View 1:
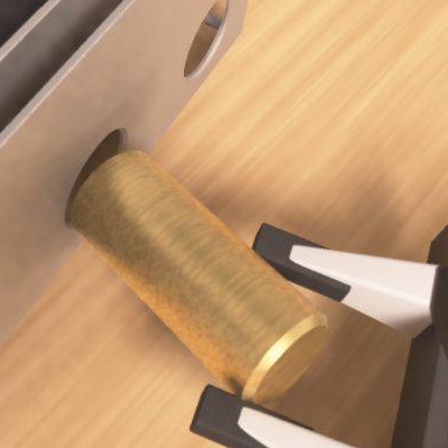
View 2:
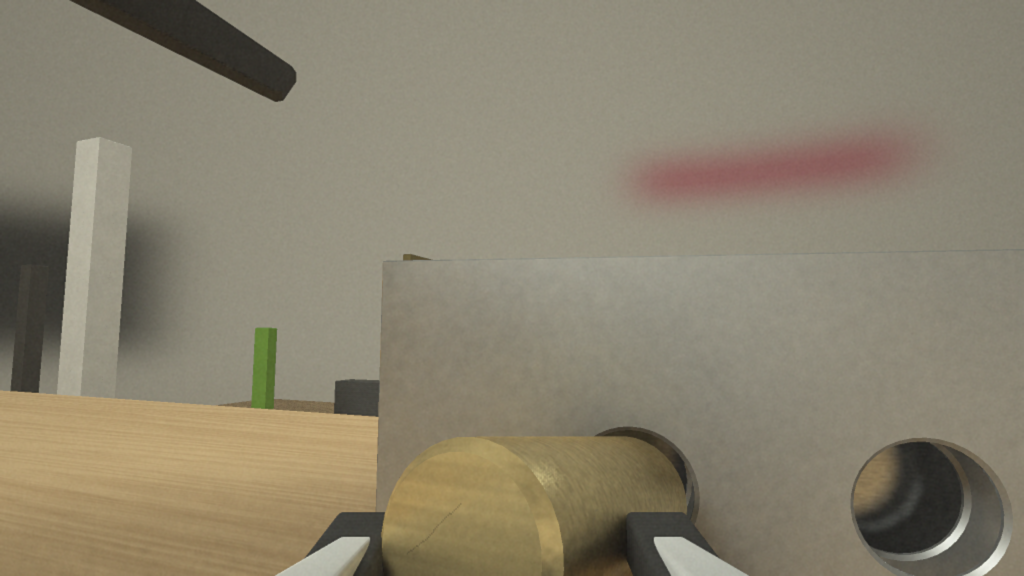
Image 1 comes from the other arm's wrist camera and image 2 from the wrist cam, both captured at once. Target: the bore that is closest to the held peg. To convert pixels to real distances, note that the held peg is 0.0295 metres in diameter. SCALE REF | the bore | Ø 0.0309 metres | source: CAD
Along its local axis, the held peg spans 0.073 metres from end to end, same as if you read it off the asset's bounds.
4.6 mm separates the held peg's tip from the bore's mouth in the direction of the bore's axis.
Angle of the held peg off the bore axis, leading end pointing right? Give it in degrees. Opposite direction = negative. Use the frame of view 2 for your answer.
+18
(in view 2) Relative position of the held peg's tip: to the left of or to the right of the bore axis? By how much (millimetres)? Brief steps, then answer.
Leading end at (626,498), bore at (631,493)
Gap along the axis ≈ 4.6 mm
Pushed straight in, it lands at (626,493)
Its miss has a component of 4.7 px left
Scale that way ≈ 4.06 px/mm
Offset = 4.7 / 4.06 = 1.2 mm
Answer: 1.2 mm left
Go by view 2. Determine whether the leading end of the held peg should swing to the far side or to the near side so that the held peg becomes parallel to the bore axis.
Near side
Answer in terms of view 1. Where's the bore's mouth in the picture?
(97,178)
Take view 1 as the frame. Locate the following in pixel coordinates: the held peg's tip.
(108,188)
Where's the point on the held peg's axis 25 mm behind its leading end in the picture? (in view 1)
(164,243)
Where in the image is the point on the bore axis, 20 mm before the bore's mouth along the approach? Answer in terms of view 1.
(155,211)
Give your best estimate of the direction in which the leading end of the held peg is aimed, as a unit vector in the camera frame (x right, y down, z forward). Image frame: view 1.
[-0.64, -0.54, 0.54]
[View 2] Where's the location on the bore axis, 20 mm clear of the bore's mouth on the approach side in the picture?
(633,519)
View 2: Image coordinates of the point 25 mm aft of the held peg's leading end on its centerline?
(588,510)
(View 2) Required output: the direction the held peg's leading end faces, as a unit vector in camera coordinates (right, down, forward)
[0.49, 0.23, 0.84]
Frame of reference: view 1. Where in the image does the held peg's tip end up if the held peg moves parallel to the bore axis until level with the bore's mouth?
(95,181)
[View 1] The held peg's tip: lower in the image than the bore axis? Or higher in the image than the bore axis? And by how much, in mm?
1.1 mm lower
